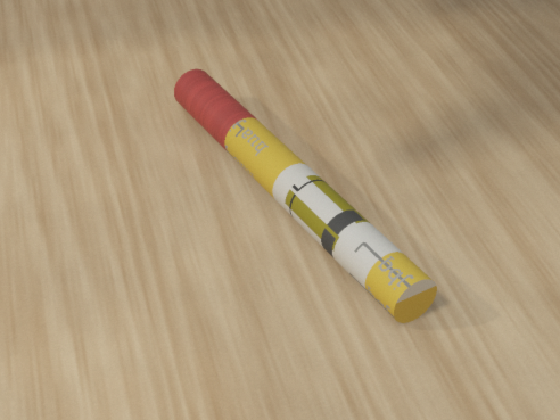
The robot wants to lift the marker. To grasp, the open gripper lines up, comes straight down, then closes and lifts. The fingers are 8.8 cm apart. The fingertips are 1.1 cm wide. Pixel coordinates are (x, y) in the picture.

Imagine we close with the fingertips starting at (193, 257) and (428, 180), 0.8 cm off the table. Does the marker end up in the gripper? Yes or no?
Yes
